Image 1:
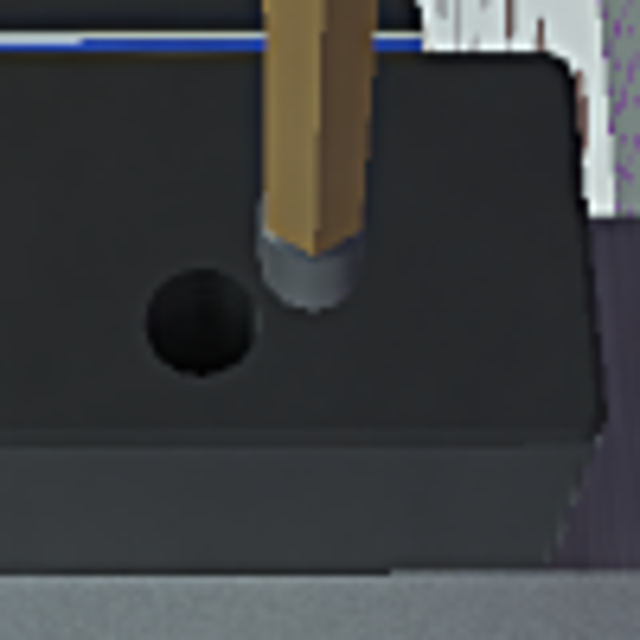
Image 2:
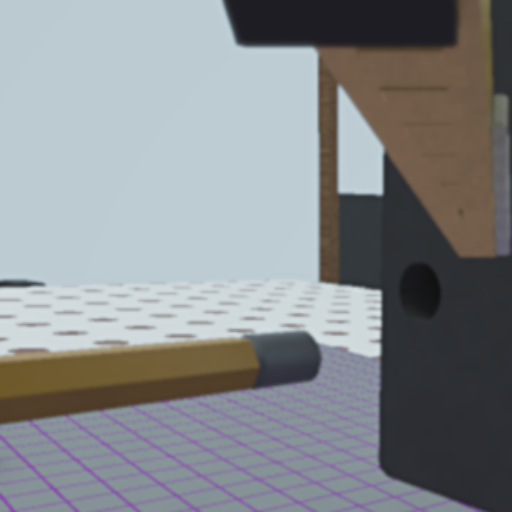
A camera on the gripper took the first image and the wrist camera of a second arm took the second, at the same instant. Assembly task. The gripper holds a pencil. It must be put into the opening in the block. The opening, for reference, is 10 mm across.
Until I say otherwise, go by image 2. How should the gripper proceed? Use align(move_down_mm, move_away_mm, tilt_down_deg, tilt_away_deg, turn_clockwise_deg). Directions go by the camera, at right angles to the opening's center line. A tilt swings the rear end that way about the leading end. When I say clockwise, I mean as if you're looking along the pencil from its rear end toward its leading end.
align(-8.7, -4.8, 0, 0, 0)
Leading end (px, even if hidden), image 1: (311, 266)
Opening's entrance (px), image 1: (201, 321)
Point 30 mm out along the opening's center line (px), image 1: (189, 171)
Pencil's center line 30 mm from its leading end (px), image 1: (317, 86)
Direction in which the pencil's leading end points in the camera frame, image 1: [0.01, 0.56, 0.83]
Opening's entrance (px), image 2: (419, 292)
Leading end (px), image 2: (309, 355)
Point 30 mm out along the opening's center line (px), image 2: (260, 298)
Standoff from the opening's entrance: 19.6 mm
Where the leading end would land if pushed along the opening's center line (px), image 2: (404, 344)
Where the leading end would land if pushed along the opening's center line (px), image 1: (309, 356)
